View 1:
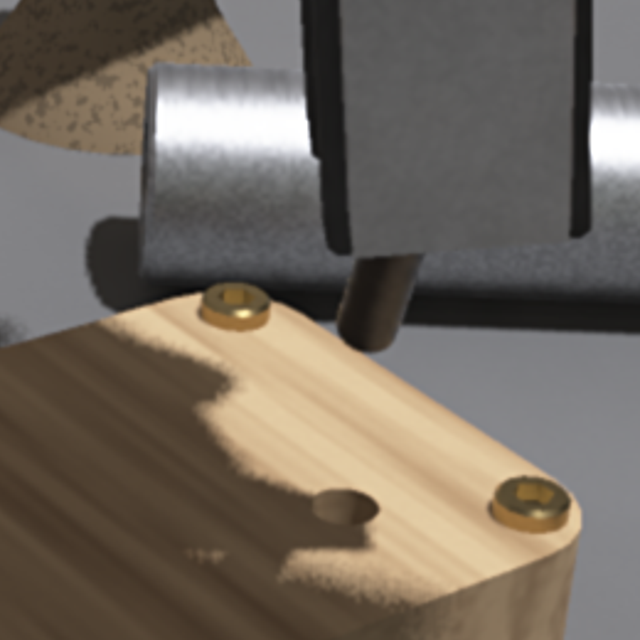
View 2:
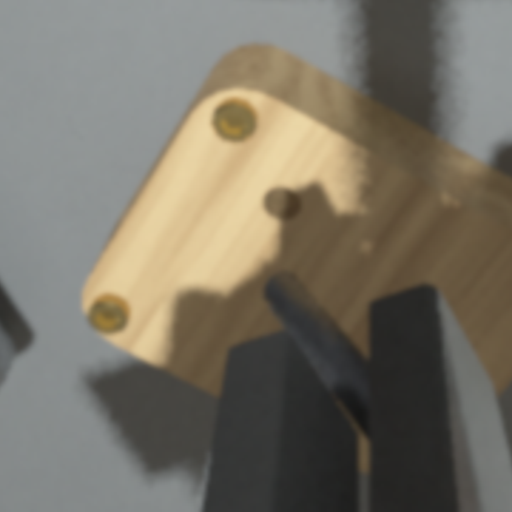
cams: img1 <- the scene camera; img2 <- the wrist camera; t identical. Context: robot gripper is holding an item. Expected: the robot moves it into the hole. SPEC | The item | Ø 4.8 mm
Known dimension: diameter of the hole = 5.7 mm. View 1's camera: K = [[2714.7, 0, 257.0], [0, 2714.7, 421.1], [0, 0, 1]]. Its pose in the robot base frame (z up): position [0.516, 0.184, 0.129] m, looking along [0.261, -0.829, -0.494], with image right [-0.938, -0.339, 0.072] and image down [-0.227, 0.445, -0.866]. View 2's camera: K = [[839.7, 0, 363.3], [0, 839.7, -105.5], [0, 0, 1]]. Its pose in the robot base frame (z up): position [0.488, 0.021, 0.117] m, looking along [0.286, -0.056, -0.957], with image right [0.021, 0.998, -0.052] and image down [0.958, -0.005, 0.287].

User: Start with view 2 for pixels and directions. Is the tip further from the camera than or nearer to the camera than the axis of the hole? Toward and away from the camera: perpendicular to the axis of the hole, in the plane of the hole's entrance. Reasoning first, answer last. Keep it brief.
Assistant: View 2: tip at (280, 288), hole at (282, 203)
View 1: tip at (365, 329), hole at (344, 506)
Let g be the gap along the axis, d the offset away from view 2's camera, and s the offset to the right in view 2
s ≈ 2.1 mm
In view 2 it looks 9.7 mm out along the axis: 0.61 g + 0.79 d - 0.01 s = 9.7
In view 1 it looks 0.2 mm across the axis (right is positive): -0.88 d - 0.47 s = 0.2
Solving: g = 17.7 mm, d = -1.3 mm
Answer: Nearer
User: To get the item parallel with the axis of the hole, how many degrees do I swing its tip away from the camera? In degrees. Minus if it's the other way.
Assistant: -22
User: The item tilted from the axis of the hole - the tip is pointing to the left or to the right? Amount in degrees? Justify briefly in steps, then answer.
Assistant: Tip at (280, 288)
20 mm back along its center line: (347, 372)
If it were straight, that would be at (250, 434)
The difference has a component of 82.4 px to the right
At about 9.83 px/mm, that's 82.4 / 9.83 = 8.4 mm
Its back end leans asin(8.4 / 20) = 25° that way, so its tip points to the left
Answer: Left, 25 degrees
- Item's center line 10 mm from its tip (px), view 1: (387, 263)
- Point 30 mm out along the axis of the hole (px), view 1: (379, 169)
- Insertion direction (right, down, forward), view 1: [-0.07, 0.87, 0.49]
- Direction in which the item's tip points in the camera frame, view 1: [-0.12, 0.46, 0.88]
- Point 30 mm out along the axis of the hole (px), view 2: (242, 377)
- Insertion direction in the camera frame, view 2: [0.05, -0.29, 0.96]
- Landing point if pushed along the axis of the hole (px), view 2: (298, 198)
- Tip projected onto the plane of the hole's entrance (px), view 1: (345, 522)
